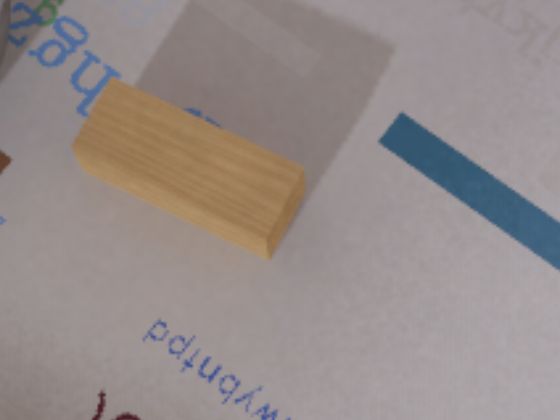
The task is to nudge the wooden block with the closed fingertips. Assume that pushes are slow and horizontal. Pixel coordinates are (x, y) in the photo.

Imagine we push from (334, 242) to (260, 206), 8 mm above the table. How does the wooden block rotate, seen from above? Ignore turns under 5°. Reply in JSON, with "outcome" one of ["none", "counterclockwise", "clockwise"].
{"outcome": "none"}
